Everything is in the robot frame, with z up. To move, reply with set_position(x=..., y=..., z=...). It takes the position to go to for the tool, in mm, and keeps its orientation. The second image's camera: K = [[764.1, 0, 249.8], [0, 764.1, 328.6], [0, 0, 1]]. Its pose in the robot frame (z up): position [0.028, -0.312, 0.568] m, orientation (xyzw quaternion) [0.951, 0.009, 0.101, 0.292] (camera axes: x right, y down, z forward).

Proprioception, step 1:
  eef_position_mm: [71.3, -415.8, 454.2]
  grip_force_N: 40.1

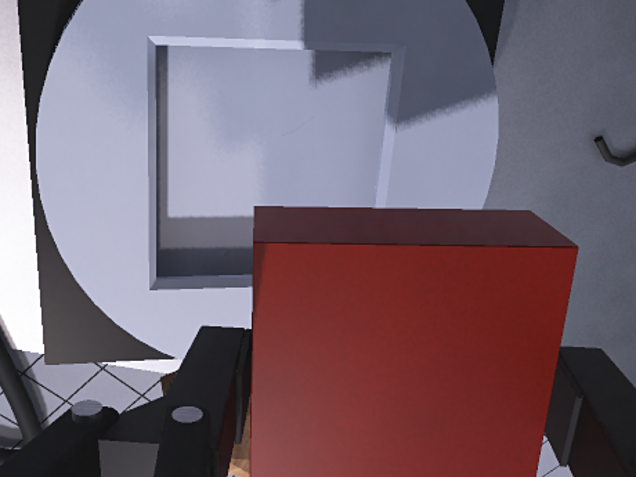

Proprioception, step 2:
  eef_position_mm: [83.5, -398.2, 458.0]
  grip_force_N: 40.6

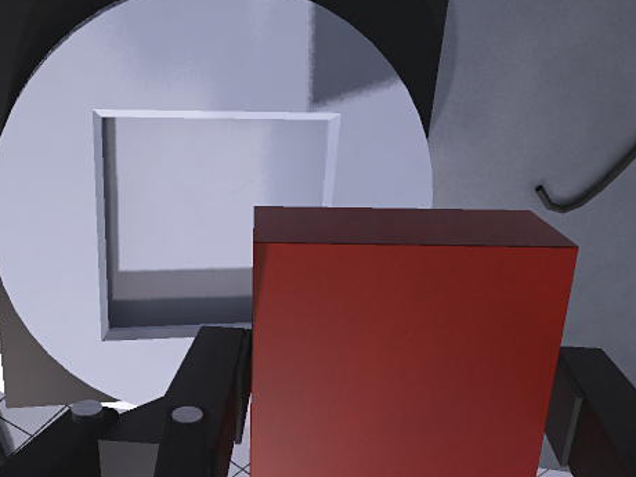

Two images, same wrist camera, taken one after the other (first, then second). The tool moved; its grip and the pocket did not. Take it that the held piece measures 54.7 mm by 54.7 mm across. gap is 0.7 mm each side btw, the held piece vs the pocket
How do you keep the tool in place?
set_position(x=83.5, y=-398.2, z=458.0)
